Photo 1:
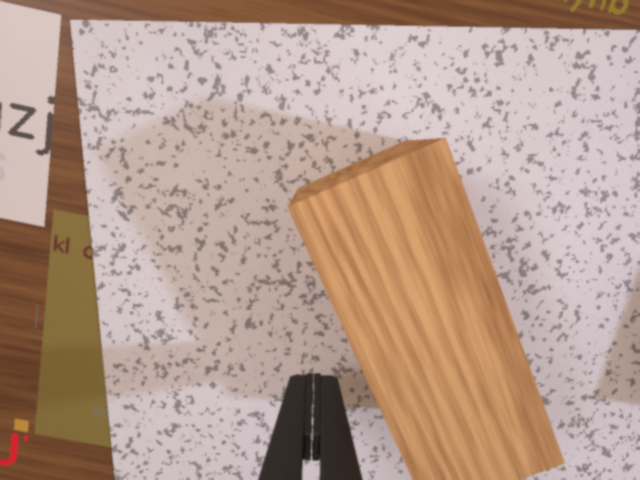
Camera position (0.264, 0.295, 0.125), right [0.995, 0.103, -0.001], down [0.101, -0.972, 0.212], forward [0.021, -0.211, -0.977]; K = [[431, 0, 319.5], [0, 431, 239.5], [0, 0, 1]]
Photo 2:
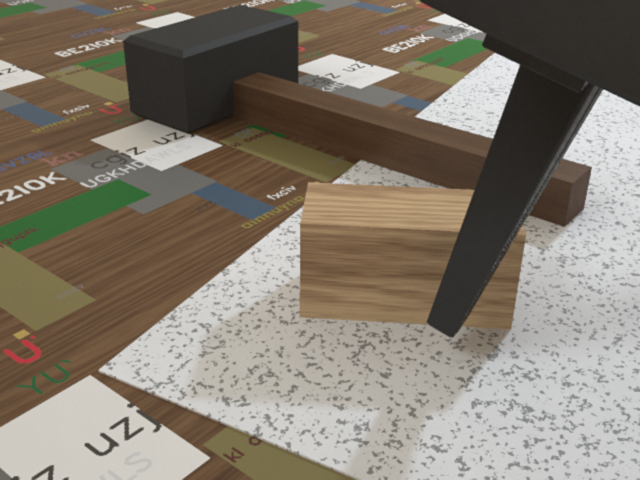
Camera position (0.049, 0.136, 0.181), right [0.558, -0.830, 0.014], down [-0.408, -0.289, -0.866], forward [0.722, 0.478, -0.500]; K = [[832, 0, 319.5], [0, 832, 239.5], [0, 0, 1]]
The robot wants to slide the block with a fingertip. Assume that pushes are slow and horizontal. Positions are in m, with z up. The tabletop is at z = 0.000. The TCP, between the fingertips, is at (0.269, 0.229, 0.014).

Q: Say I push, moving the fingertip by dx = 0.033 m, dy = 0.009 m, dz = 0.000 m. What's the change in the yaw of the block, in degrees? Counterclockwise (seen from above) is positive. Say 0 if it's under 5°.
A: 29

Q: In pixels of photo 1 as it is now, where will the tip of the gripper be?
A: (431, 366)
